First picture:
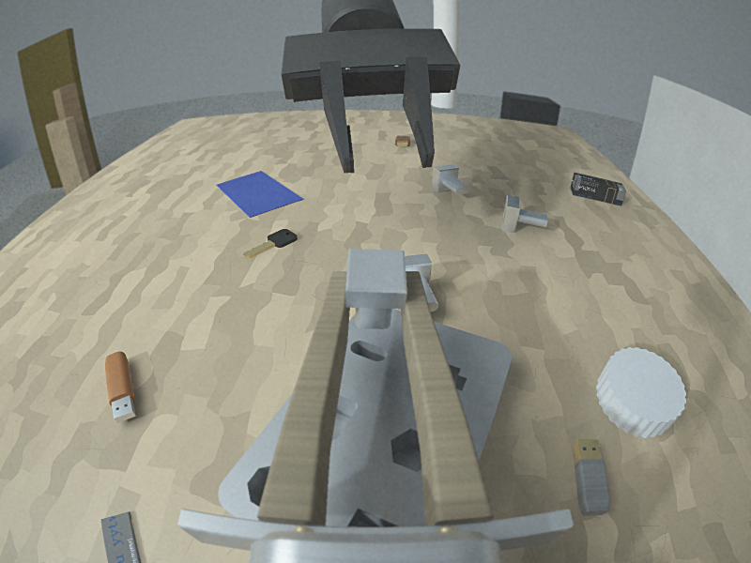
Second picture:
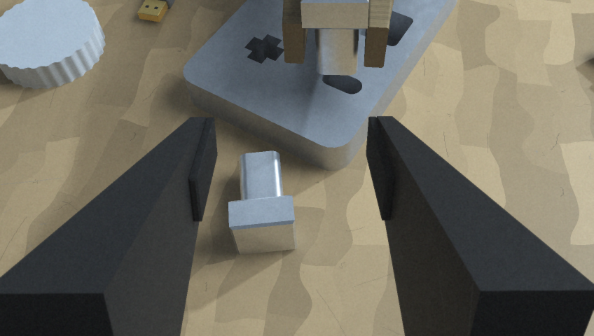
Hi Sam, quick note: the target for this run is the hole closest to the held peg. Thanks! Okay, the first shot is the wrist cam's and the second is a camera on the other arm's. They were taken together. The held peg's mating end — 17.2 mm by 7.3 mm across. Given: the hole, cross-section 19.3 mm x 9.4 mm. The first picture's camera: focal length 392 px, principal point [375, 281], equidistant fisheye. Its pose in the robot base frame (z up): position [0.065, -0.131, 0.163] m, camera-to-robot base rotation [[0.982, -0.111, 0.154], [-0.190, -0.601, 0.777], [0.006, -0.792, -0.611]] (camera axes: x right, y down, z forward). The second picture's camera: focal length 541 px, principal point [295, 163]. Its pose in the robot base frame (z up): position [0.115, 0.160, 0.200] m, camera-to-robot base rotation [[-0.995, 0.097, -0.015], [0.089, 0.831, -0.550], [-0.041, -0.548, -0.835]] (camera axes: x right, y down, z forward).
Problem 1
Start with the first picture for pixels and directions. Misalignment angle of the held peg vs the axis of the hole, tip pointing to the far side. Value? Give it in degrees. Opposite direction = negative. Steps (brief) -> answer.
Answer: If it were straight, the held peg would be seen about 46° from end-on
It's seen about 35° from end-on
Its top leans 46 - 35 = 11° to the near side, so its tip points to the far side
Answer: 11
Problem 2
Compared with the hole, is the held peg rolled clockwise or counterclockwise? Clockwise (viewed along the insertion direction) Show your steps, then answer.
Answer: Across its tip, its midline runs from [355, 322] to [390, 323]
Matched to the hole, that would run from [357, 315] to [388, 329]
So it's rolled about 26° counterclockwise
Answer: counterclockwise
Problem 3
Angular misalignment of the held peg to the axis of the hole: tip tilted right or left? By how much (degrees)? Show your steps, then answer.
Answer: Tip at [372, 322]
30 mm back along its center line: [375, 281]
If it were straight, that would be at [373, 272]
The difference has a component of 2.5 px right
At about 2.32 px/mm, that's 2.5 / 2.32 = 1.1 mm
Its top leans asin(1.1 / 30) = 2° that way, so its tip points left
Answer: left, 2°
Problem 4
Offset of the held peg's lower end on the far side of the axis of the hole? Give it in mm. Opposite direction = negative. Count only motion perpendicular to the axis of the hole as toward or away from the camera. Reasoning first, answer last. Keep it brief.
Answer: The first picture: tip at [372, 322], hole at [368, 350]
The second picture: tip at [336, 69], hole at [341, 81]
Let g be the gap along the axis, d the offset away from the first picture's camera, and s the offset to the right in the first picture
s ≈ 2.2 mm
In the first picture it looks 13.6 mm out along the axis: 0.67 g + 0.74 d - 0.01 s = 13.6
In the second picture it looks 4.9 mm out along the axis: 0.67 g - 0.74 d + 0.01 s = 4.9
Solving: g = 13.8 mm, d = 5.9 mm
Answer: 5.9
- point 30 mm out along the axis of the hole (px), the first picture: [368, 305]
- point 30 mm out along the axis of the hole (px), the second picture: [344, 30]
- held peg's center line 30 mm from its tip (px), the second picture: [336, 4]
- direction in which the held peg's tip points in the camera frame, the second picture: [0.06, 0.70, 0.71]
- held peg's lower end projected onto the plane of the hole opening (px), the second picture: [336, 91]
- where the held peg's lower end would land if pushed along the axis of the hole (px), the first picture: [372, 342]
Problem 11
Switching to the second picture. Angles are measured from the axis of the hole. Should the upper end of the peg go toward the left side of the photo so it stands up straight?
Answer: No
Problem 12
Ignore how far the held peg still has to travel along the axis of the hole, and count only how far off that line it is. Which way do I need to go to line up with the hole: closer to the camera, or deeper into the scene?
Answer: Deeper into the scene.
